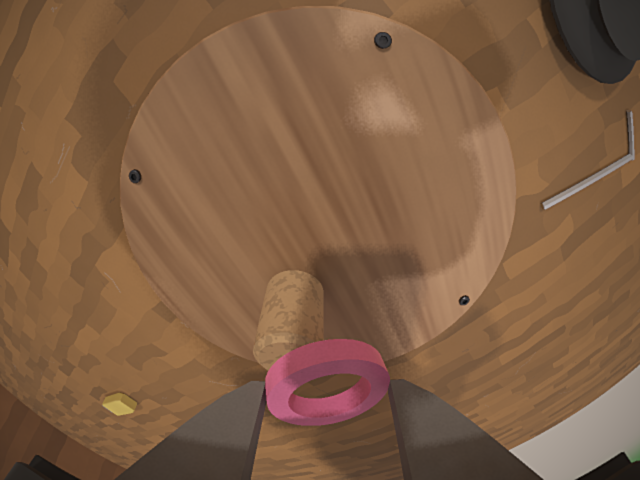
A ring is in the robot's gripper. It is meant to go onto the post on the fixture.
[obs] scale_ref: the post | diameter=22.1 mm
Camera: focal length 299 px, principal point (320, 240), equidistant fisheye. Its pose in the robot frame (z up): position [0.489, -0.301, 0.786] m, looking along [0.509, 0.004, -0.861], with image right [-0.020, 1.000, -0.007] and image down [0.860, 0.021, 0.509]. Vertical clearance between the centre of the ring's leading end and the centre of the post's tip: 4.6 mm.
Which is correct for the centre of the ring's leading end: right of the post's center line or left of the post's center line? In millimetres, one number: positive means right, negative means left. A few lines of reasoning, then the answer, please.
Leading end at (325, 377), post at (287, 360)
Gap along the axis ≈ 4.6 mm
Pushed straight on, it lands at (325, 365)
Its miss has a component of 37.8 px right
Scale that way ≈ 3.26 px/mm
Offset = 37.8 / 3.26 = 11.6 mm
Answer: 11.6
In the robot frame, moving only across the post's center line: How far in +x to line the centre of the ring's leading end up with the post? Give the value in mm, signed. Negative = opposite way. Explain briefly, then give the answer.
Move right ≈ -11.6 mm, along [0.04, 1.00, 0.00]
Move away from the camera ≈ -1.6 mm, along [1.00, -0.04, 0.00]
x: -11.6 × 0.04 + -1.6 × 1.0 = -2.1 mm
Answer: -2.1
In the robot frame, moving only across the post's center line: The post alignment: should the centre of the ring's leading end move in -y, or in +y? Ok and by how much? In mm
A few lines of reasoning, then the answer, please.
Move right ≈ -11.6 mm, along [0.04, 1.00, 0.00]
Move away from the camera ≈ -1.6 mm, along [1.00, -0.04, 0.00]
y: -11.6 × 1.0 + -1.6 × -0.04 = -11.5 mm
Answer: -y, 11.5 mm
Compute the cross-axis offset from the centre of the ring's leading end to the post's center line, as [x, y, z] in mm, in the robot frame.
[-2.1, -11.5, 0.0]
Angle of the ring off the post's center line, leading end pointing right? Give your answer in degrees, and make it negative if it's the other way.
-11
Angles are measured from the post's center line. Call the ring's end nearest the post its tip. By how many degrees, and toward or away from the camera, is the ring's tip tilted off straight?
2 degrees, away from the camera.
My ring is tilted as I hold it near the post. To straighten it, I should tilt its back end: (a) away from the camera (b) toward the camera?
a
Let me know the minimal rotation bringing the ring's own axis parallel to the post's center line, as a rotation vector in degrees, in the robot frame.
[11, 2, 0]
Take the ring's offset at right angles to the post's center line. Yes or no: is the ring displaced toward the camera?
No
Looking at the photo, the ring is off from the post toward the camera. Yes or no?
No
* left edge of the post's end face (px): (258, 358)
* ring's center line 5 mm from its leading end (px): (328, 391)
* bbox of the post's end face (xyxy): [258, 342, 317, 376]
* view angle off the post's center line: 54°
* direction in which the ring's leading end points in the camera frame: [-0.18, -0.47, 0.86]
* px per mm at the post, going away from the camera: 1.9
